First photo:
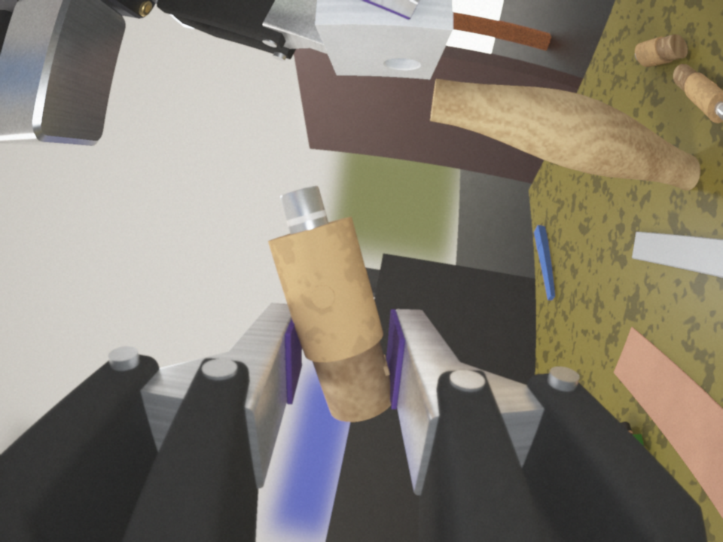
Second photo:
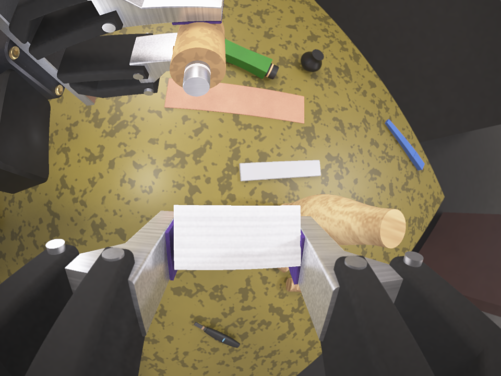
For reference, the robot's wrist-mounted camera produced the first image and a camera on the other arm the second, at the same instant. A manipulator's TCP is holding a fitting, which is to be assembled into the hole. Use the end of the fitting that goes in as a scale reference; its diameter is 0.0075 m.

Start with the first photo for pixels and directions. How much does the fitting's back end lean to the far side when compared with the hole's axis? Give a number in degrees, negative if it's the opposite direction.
-3.5

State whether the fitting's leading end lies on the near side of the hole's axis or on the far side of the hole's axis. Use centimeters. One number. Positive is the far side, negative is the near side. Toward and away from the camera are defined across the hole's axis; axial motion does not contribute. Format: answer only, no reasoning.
-1.60

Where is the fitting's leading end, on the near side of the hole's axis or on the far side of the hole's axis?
Near side

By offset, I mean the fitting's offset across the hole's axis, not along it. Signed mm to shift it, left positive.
-20.0 mm

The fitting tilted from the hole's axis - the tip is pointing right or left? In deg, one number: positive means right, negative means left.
-17.4

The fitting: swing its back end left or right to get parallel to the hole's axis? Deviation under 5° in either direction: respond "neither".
Left

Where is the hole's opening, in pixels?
(402, 64)

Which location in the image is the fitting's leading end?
(299, 191)

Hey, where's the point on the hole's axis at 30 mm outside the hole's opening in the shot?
(396, 188)

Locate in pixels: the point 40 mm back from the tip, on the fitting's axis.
(355, 382)

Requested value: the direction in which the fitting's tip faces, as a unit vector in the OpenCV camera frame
[-0.26, -0.95, -0.18]

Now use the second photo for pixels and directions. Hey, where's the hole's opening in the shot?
(250, 208)

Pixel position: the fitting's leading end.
(196, 87)

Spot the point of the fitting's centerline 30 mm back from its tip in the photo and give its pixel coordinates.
(201, 32)

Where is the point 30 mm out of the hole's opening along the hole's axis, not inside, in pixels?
(250, 119)

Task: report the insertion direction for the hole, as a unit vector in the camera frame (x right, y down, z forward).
[0.01, 0.99, -0.13]

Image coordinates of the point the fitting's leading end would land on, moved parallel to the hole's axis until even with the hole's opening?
(190, 204)

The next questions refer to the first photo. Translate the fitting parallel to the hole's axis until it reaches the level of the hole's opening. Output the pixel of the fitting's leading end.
(307, 34)

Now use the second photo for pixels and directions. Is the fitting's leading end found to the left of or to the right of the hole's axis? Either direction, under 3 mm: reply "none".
Left
